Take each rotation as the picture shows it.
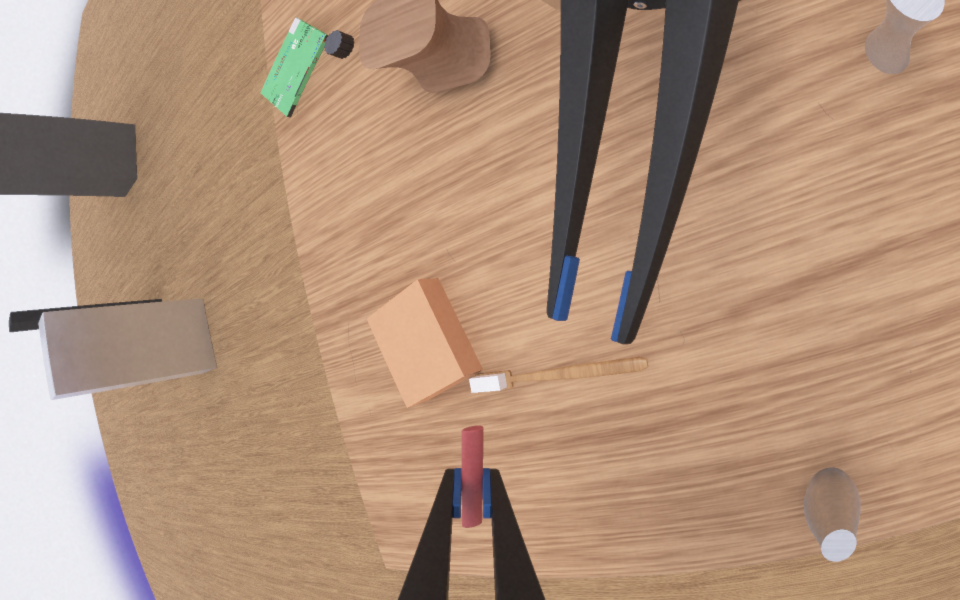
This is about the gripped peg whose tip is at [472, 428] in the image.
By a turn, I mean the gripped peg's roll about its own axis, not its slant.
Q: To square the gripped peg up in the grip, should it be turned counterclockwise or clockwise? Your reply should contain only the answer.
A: clockwise
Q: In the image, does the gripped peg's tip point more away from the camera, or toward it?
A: toward
